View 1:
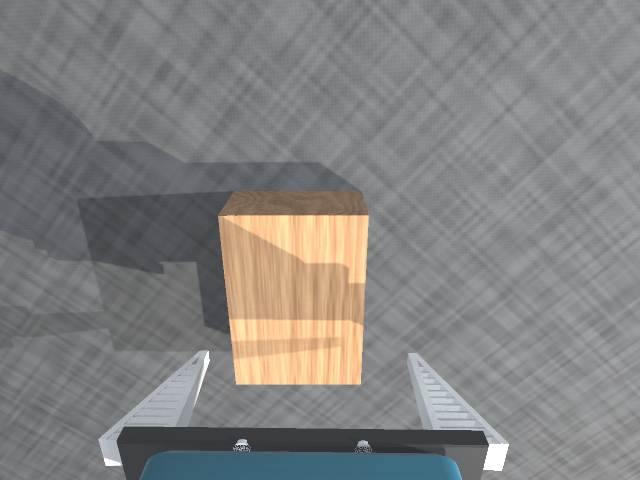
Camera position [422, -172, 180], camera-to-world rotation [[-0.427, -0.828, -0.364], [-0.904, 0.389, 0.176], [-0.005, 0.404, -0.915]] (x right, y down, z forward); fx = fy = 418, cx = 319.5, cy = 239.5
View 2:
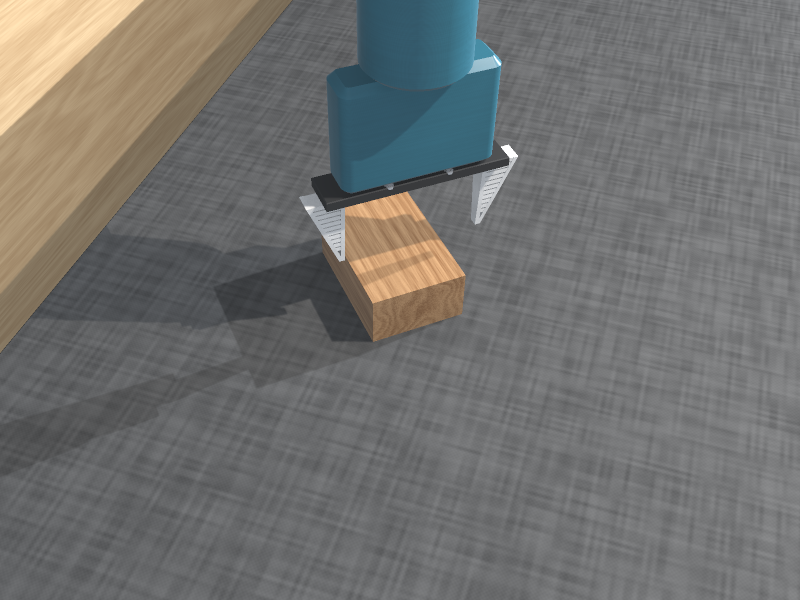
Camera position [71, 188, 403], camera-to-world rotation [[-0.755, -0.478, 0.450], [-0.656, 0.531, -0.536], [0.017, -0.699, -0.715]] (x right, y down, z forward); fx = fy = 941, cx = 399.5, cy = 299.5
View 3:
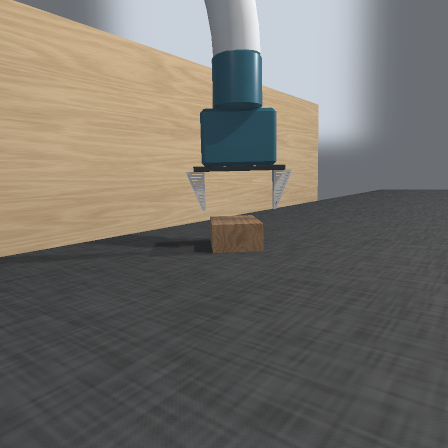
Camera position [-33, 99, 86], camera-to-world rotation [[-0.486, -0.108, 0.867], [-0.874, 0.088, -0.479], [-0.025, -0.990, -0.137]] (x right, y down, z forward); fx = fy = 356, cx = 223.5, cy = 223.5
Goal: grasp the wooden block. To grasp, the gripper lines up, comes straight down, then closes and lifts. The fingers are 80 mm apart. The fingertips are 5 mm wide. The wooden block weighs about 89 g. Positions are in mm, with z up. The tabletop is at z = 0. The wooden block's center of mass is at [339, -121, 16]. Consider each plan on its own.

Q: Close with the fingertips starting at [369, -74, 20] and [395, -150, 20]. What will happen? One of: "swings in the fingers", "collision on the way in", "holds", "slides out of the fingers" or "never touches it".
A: slides out of the fingers

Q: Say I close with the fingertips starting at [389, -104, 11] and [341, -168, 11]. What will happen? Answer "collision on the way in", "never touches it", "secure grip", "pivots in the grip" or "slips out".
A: secure grip

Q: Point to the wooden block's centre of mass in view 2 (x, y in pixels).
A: [390, 263]

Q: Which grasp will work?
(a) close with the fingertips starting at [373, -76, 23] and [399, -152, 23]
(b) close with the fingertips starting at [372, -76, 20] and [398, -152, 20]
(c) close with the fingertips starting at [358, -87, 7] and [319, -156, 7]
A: (c)

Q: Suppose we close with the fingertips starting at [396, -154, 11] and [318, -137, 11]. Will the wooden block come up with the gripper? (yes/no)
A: no

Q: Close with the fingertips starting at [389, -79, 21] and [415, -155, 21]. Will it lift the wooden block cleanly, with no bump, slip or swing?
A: No.
